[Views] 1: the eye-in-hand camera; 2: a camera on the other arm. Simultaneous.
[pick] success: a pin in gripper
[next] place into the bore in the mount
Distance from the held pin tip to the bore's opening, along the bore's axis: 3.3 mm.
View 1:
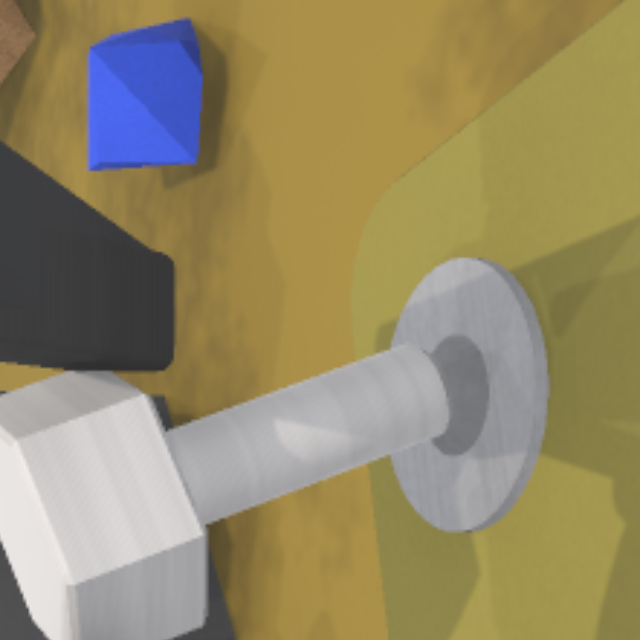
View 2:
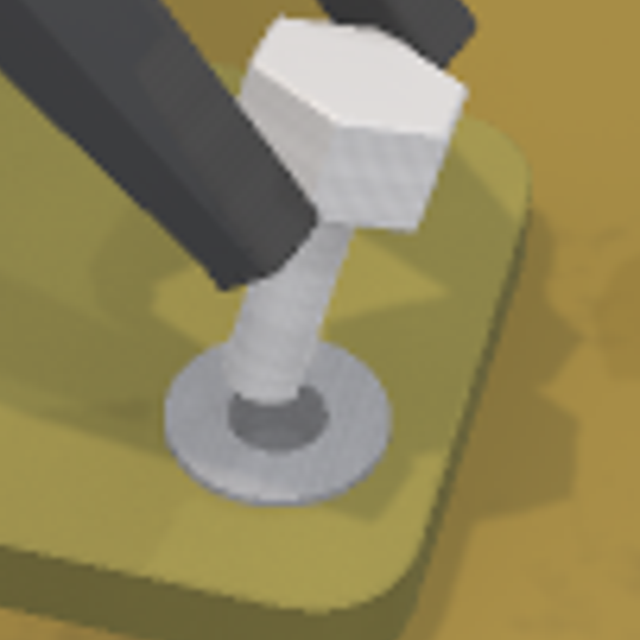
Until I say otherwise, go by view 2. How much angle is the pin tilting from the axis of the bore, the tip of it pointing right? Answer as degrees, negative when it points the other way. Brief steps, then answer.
Tip at (257, 387)
30 mm back along its center line: (345, 123)
If it were straight, that would be at (260, 160)
The difference has a component of 85.4 px right
At about 11.03 px/mm, that's 85.4 / 11.03 = 7.7 mm
Its back end leans asin(7.7 / 30) = 15° that way, so its tip points left
So: -15
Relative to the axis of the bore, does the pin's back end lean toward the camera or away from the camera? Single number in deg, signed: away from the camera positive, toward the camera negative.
15
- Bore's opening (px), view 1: (454, 395)
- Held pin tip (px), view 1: (432, 385)
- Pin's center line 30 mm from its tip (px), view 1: (88, 514)
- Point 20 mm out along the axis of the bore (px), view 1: (231, 389)
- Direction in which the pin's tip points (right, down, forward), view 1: [0.91, -0.34, 0.22]
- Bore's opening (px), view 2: (277, 414)
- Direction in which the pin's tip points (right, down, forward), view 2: [-0.31, 0.79, 0.53]
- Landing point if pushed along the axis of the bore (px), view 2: (256, 410)
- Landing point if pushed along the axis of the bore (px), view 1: (468, 386)
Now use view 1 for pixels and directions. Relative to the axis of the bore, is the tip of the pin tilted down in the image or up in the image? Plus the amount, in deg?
Up, 20 deg
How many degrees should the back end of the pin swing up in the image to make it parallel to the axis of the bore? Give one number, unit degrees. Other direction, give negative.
20
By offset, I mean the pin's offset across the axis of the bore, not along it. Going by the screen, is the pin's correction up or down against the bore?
The correction is down on the screen.
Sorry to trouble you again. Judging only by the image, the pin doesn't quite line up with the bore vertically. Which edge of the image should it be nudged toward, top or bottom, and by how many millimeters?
Bottom, 0.7 mm
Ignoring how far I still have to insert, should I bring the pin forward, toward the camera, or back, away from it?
I should bring it back.
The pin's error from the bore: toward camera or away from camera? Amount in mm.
Toward camera, 2.0 mm.
